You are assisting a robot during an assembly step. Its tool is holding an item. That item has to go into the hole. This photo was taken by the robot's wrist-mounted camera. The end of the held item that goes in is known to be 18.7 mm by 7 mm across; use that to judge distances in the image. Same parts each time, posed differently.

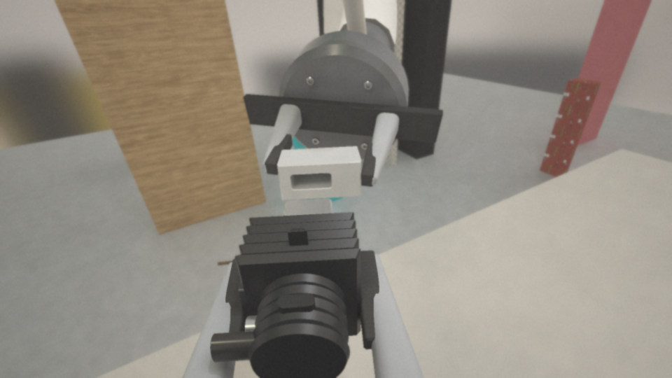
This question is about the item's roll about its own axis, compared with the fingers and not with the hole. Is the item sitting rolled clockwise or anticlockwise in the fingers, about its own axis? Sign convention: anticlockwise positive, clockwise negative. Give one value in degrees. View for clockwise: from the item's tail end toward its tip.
0
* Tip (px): (309, 206)

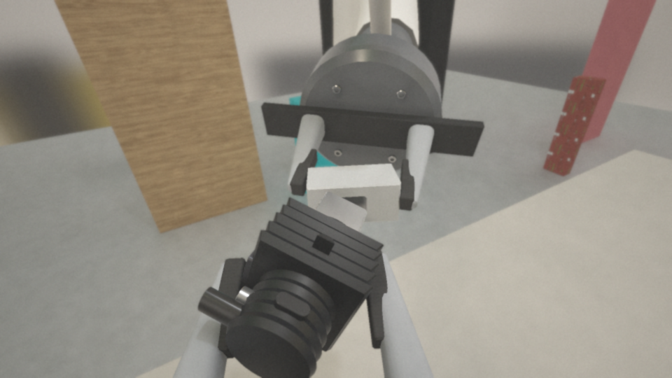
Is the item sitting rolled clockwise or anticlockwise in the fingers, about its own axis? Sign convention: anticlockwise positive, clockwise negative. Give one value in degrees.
-23
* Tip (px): (344, 206)

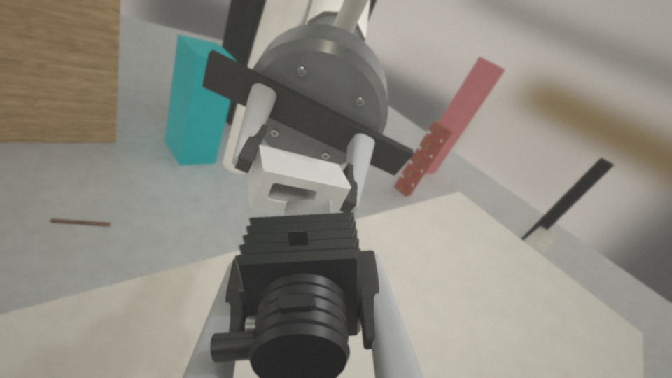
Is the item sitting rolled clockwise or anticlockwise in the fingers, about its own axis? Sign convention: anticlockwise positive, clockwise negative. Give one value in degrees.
0
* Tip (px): (309, 206)

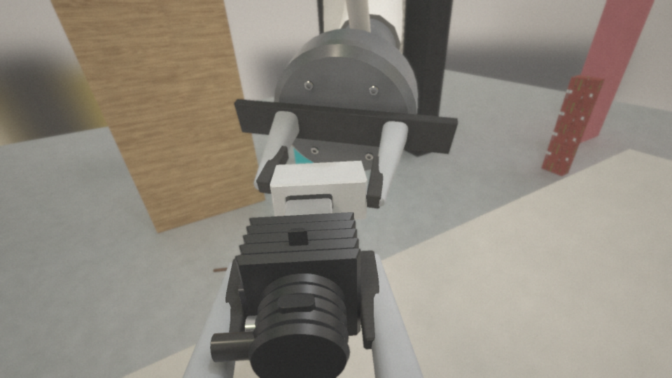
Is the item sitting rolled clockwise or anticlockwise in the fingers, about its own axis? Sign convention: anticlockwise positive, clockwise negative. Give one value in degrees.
0
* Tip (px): (309, 206)

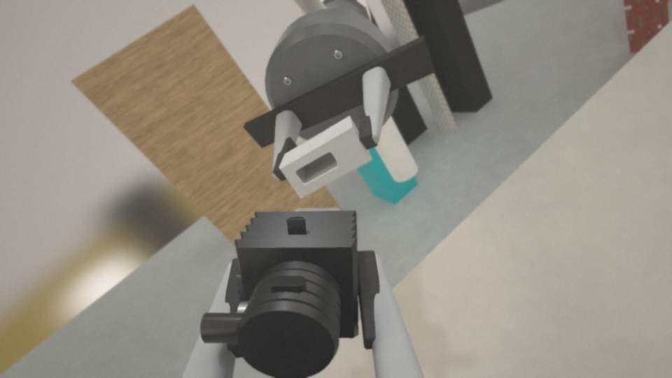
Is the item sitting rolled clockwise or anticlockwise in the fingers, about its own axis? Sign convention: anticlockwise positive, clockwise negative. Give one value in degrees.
0
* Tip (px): (318, 215)

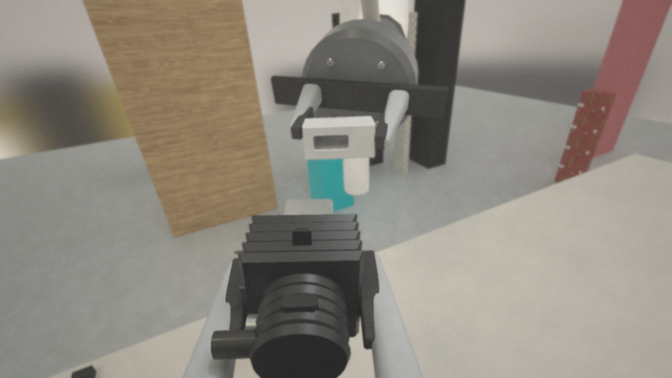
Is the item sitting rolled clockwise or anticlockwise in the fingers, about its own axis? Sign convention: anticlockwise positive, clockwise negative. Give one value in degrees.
-3
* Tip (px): (309, 206)

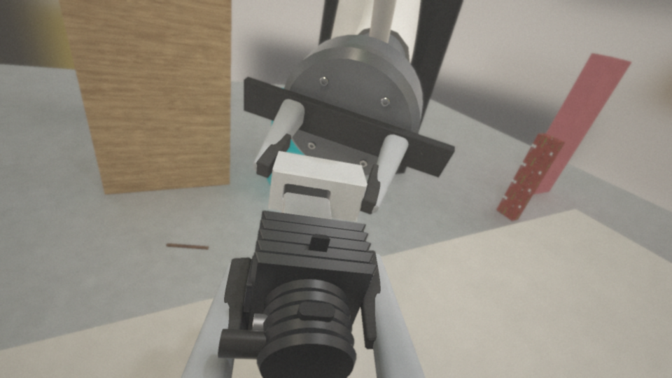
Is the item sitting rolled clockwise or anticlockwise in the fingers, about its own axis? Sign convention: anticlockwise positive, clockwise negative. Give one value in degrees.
-15
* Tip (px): (305, 202)
